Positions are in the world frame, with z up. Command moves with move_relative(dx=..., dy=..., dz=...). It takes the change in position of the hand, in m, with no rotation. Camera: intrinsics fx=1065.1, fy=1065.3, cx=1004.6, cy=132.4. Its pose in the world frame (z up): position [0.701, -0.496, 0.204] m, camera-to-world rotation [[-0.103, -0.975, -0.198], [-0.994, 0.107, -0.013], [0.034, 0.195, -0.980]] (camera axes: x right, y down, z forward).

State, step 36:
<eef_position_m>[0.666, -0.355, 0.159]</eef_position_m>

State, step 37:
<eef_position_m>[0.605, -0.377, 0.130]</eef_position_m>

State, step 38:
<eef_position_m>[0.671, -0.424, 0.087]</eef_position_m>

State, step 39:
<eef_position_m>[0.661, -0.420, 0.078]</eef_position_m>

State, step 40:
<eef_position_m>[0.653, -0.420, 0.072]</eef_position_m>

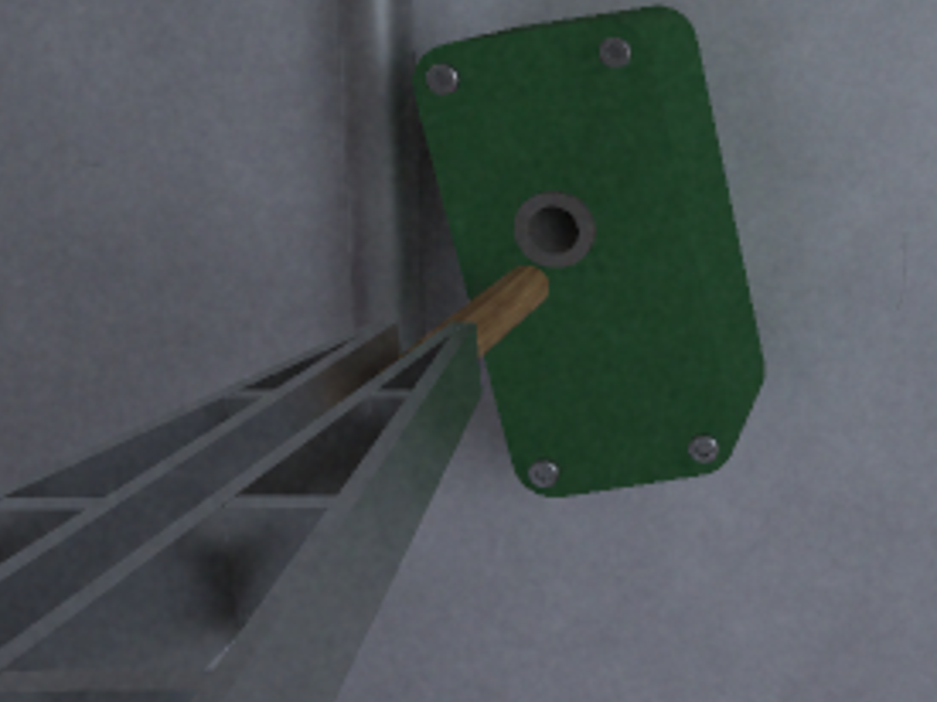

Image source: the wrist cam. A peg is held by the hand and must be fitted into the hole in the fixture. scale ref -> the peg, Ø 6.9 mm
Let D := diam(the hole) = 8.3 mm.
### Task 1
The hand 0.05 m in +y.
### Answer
move_relative(dx=0.000, dy=0.050, dz=0.000)

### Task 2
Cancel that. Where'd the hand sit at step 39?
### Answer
[0.661, -0.420, 0.078]

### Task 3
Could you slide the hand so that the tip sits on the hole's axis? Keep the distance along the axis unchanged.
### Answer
move_relative(dx=0.006, dy=-0.001, dz=0.000)
